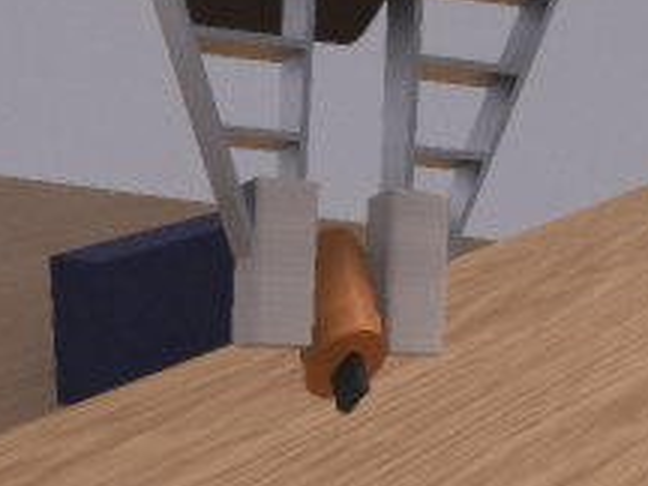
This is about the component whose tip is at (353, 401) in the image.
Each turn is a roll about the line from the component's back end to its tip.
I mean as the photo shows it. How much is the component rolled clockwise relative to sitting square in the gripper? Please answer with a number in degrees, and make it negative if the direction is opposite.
15.1
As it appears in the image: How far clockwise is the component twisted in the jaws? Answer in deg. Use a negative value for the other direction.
15.1
